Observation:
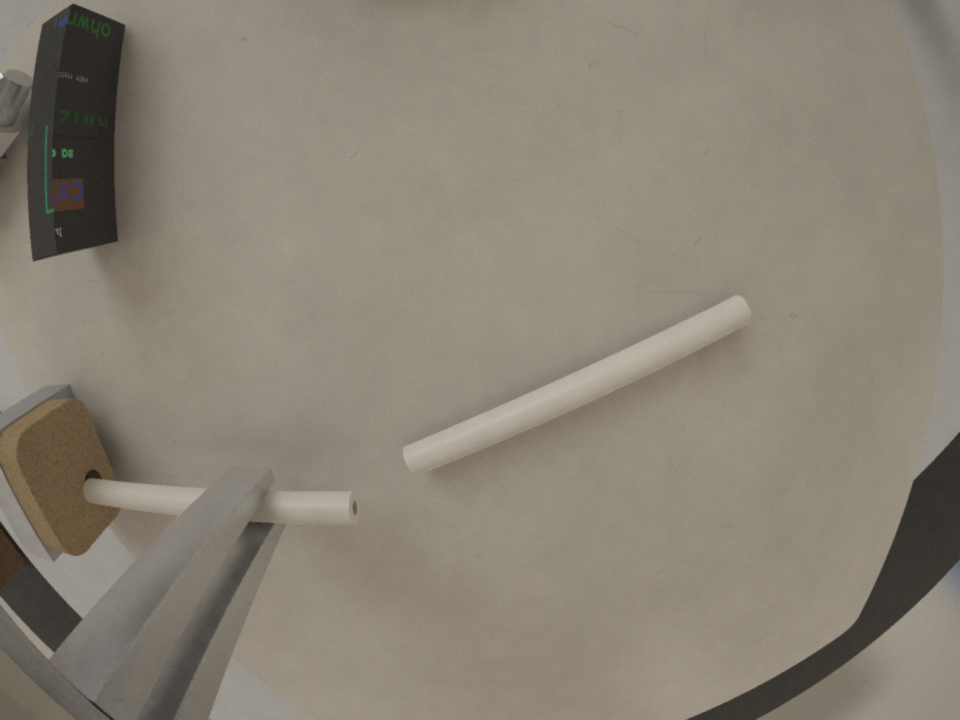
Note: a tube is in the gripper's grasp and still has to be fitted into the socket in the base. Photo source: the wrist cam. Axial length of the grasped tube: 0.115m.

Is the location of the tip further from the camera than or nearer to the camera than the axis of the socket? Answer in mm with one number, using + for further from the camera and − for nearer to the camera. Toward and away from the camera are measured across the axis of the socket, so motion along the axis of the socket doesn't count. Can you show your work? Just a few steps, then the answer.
Tip at (91,490), socket at (93,482)
Gap along the axis ≈ 0.1 mm
Pushed straight in, it lands at (91,490)
Its miss has a component of 1.9 px nearer to the camera
Scale that way ≈ 1.76 px/mm
Offset = 1.9 / 1.76 = 1.1 mm
Answer: -1.1
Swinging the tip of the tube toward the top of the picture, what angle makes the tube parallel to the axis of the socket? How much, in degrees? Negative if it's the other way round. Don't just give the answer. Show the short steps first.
Tip at (91,490)
50 mm back along its center line: (178,501)
If it were straight, that would be at (178,501)
The difference has a component of 0.0 px toward the bottom of the picture
At about 2.95 px/mm, that's 0.0 / 2.95 = 0.0 mm
Its back end leans asin(0.0 / 50) = 0° that way
Answer: 0
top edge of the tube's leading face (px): (92,478)
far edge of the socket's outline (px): (102,483)
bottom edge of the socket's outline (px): (93,495)
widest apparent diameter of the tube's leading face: 25 px
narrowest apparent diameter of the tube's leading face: 17 px
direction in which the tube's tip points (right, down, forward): [-1.00, 0.07, -0.02]
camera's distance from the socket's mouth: 19.3 cm
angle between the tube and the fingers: 93°
